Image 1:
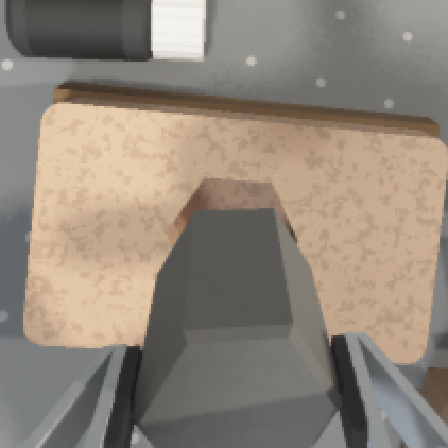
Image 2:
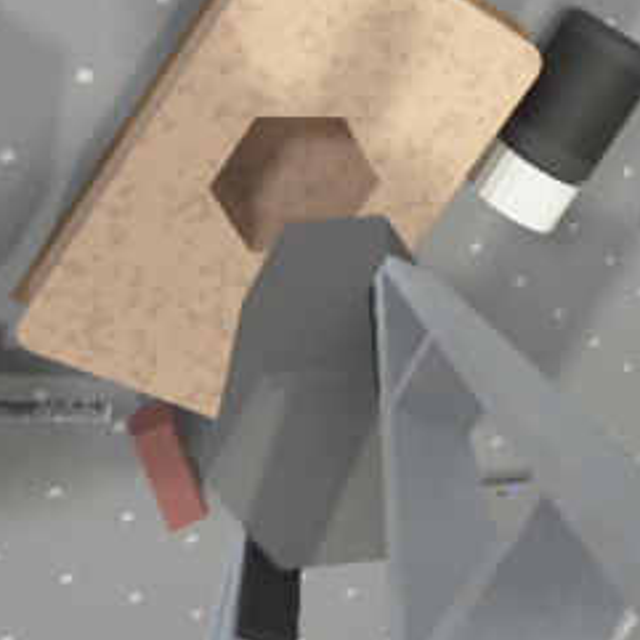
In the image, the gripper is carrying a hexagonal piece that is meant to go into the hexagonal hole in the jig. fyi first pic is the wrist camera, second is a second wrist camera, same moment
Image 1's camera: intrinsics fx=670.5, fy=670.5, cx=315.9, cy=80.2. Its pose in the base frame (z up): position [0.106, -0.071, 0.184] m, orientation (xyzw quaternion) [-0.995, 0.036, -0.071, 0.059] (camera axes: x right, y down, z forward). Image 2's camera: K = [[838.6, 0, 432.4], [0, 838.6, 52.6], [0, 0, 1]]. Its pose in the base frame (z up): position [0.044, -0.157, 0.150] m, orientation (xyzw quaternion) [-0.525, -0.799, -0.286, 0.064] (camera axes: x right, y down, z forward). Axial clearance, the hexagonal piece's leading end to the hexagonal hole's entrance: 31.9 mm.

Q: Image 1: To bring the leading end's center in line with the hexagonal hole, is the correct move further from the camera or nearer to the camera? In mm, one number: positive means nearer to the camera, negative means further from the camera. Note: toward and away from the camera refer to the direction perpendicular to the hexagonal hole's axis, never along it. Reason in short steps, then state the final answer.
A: Image 1: leading end at x=235, y=267, hexagonal hole at x=232, y=237
Image 2: leading end at x=339, y=289, hexagonal hole at x=296, y=185
Let g be the gap along the axis, d the offset away from image 1's camera, and s the offset to the right in image 1
s ≈ 0.5 mm
In image 1 it looks 5.7 mm out along the axis: 0.28 g + 0.96 d - 0.01 s = 5.7
In image 2 it looks 17.1 mm out along the axis: 0.46 g - 0.58 d + 0.67 s = 17.1
Solving: g = 32.1 mm, d = -3.4 mm
So: -3.4

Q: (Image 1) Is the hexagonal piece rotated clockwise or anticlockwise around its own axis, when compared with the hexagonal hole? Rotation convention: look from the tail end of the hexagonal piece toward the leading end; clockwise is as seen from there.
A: Anticlockwise

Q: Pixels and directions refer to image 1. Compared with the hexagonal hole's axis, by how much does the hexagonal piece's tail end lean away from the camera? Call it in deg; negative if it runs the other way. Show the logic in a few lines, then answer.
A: Leading end at x=235, y=267
30 mm back along its center line: x=238, y=370
If it were straight, that would be at x=234, y=336
The difference has a component of 35.5 px further from the camera
At about 6.65 px/mm, that's 35.5 / 6.65 = 5.3 mm
Its tail end leans asin(5.3 / 30) = 10° that way, so its leading end points nearer to the camera
So: 10

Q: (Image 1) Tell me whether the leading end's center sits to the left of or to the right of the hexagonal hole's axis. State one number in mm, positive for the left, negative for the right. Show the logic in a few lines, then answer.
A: Leading end at x=235, y=267, hexagonal hole at x=232, y=237
Gap along the axis ≈ 31.9 mm
Pushed straight in, it lands at x=235, y=222
Its miss has a component of 2.2 px to the right
Scale that way ≈ 4.24 px/mm
Offset = 2.2 / 4.24 = 0.5 mm
So: -0.5

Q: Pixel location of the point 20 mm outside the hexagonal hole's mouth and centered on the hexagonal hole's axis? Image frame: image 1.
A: x=232, y=265

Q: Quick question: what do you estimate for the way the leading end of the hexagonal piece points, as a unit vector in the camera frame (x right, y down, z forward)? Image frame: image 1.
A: [-0.13, -0.24, 0.96]

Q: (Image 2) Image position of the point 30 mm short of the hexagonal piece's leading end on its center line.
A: x=339, y=420

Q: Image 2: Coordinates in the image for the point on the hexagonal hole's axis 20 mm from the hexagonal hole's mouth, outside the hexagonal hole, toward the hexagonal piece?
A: x=310, y=240

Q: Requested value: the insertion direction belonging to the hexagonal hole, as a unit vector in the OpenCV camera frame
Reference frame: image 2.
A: [-0.27, -0.31, 0.91]

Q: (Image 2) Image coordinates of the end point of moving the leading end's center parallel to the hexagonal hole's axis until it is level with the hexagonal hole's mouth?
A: x=311, y=194
